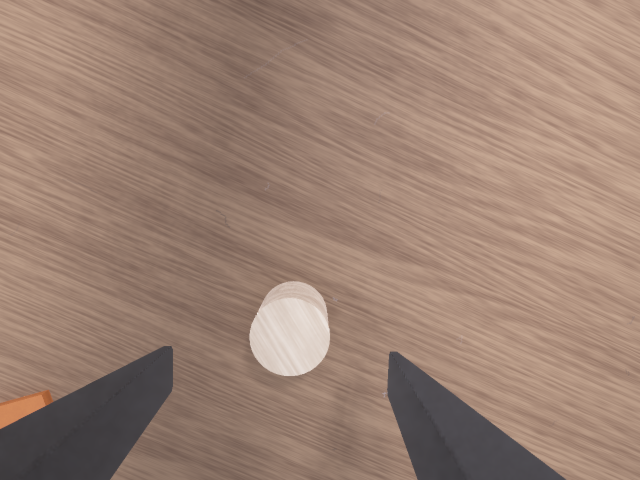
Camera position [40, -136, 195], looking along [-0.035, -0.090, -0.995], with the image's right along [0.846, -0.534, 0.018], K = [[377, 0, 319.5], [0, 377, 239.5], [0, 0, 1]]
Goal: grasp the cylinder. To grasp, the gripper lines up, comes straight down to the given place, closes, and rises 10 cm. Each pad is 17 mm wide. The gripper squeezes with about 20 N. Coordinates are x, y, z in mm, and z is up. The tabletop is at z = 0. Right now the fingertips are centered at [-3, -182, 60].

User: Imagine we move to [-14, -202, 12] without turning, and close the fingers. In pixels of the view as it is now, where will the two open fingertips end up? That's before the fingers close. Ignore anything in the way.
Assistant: [212, 369] and [371, 373]

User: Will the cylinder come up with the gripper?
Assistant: No.
